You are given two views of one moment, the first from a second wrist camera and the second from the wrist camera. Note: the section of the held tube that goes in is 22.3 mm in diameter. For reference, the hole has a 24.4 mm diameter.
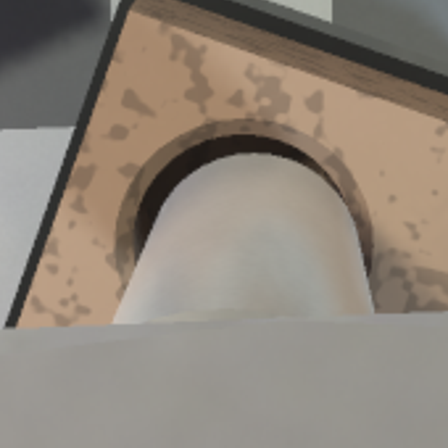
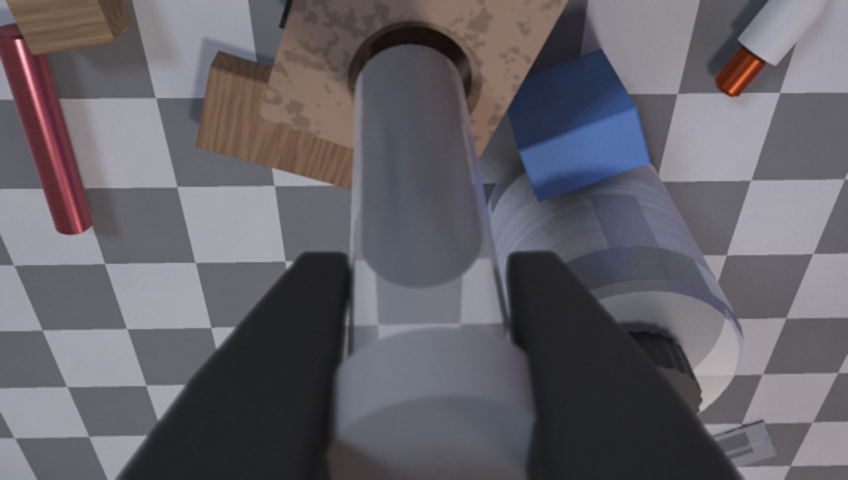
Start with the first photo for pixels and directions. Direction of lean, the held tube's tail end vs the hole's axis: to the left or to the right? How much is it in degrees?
3° left
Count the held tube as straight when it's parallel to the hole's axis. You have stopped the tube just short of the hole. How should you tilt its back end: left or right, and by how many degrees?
Right, 3°
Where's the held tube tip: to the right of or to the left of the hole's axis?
right
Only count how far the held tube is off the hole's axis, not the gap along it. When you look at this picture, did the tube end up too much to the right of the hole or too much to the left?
right
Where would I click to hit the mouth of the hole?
(242,245)
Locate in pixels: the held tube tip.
(254,253)
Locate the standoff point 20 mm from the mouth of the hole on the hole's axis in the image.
(249,289)
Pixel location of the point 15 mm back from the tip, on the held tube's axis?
(250,286)
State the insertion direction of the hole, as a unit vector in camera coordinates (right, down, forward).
[0.11, -0.17, 0.98]
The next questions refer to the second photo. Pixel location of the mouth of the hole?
(414,85)
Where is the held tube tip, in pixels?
(409,92)
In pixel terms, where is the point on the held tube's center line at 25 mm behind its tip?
(415,162)
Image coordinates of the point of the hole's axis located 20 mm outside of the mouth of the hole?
(413,136)
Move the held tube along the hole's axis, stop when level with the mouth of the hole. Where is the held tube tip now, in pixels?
(409,84)
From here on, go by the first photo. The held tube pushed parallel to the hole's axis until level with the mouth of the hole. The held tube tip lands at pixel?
(252,246)
